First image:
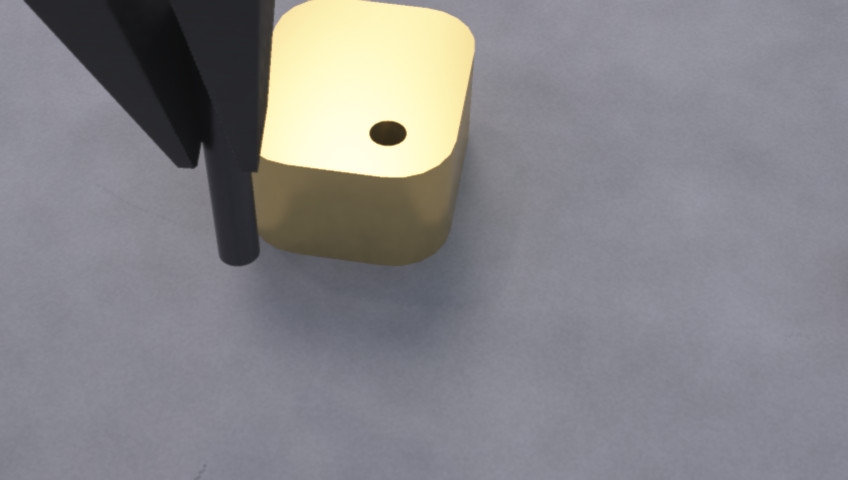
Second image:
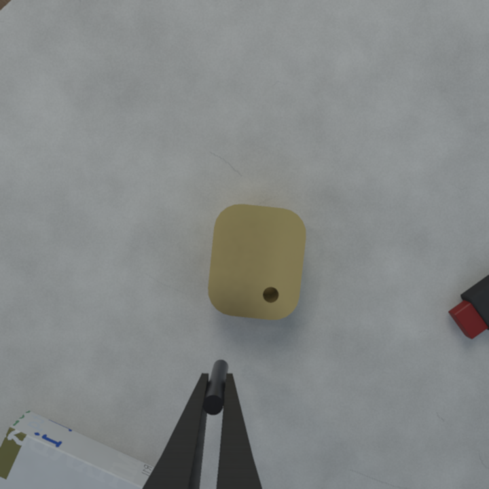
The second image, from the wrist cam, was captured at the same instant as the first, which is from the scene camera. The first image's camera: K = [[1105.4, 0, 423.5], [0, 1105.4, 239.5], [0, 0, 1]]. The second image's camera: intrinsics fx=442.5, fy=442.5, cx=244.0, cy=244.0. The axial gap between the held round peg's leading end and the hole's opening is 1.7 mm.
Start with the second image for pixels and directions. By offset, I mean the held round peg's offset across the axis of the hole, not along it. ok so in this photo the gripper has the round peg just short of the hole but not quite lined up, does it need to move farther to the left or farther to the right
farther to the right
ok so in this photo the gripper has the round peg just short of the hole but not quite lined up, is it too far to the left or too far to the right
too far to the left
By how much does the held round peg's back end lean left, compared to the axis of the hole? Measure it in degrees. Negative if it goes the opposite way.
0
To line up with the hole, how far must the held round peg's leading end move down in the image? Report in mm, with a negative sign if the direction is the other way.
-32.2
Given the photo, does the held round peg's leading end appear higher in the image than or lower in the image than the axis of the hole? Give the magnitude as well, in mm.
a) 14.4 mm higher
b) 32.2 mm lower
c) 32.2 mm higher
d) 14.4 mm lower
b
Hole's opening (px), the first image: [387, 133]
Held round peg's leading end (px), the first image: [239, 251]
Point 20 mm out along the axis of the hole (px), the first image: [387, 48]
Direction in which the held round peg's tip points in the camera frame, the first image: [-0.03, 0.71, 0.70]
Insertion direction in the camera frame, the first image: [-0.02, 0.66, 0.75]
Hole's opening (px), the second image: [270, 294]
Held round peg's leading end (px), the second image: [220, 367]
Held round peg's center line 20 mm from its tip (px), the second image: [218, 380]
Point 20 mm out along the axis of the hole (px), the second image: [273, 303]
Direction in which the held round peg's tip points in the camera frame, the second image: [0.00, 0.02, 1.00]
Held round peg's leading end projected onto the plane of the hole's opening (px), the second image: [221, 365]
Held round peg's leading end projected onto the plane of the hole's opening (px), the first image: [240, 258]
